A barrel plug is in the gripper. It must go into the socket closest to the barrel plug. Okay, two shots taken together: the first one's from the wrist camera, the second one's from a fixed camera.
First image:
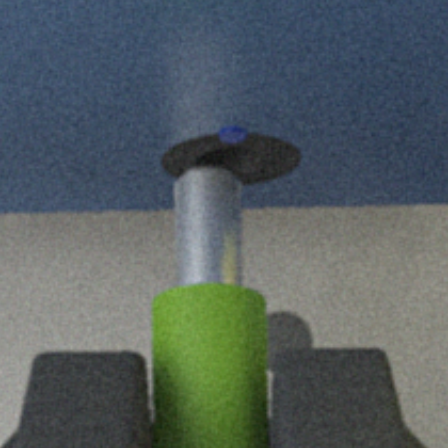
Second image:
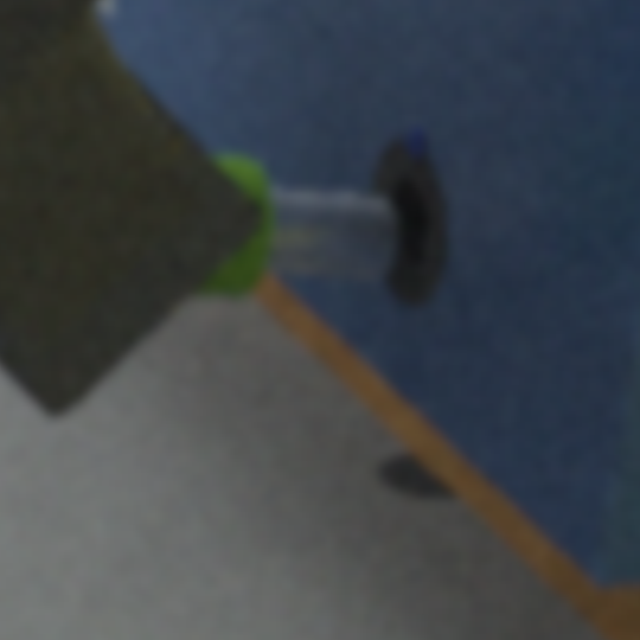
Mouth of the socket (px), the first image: (230, 161)
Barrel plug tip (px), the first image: (208, 176)
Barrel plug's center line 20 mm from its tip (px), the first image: (210, 412)
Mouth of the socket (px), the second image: (408, 222)
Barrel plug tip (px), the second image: (386, 240)
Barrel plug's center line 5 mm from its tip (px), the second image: (320, 235)
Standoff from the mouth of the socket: 0.4 mm
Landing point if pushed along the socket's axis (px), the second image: (392, 240)
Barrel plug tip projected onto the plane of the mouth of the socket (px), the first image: (207, 171)
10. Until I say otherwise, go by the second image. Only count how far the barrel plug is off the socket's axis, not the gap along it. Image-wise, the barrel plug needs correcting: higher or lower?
Higher
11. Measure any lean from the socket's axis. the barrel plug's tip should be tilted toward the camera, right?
yes
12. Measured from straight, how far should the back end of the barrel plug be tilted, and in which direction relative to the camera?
3°, away from the camera
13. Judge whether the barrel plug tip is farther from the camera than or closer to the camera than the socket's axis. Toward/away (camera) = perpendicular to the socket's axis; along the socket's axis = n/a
Farther
